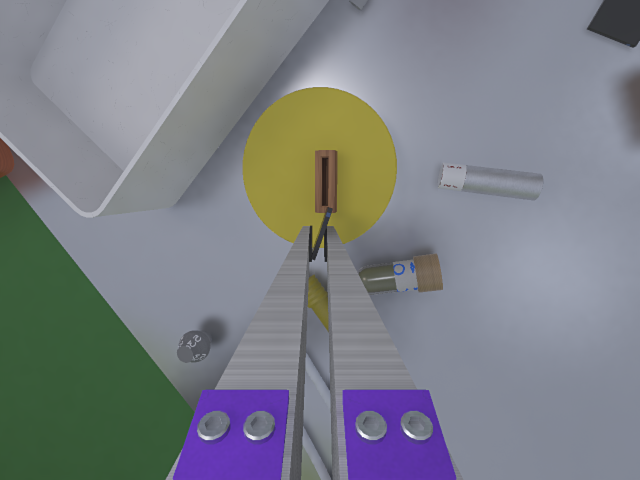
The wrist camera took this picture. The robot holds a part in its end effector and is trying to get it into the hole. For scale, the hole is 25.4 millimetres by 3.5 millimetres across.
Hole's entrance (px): (324, 182)
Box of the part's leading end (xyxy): [312, 206, 330, 251]
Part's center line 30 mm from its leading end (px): (321, 233)
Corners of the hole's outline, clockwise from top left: (321, 157), (328, 157), (327, 206), (321, 206)
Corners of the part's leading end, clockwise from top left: (327, 206), (330, 208), (315, 251), (312, 249)
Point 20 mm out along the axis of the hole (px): (316, 182)
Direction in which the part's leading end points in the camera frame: [0.00, -0.09, 1.00]
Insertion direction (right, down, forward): [0.20, -0.16, 0.96]
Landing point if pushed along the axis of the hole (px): (323, 227)
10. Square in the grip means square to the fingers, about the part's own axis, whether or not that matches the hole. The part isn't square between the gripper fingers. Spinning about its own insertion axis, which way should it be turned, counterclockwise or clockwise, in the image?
counterclockwise
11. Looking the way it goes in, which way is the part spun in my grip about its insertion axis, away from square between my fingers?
Clockwise
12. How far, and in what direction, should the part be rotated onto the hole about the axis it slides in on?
18 degrees counterclockwise
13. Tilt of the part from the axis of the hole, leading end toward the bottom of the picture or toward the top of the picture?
Down
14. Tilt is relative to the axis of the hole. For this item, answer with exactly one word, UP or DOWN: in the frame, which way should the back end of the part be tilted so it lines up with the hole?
DOWN
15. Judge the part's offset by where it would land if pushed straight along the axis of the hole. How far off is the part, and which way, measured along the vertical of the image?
24.5 mm toward the bottom
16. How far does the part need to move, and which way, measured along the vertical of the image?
24.5 mm toward the top
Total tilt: 13°
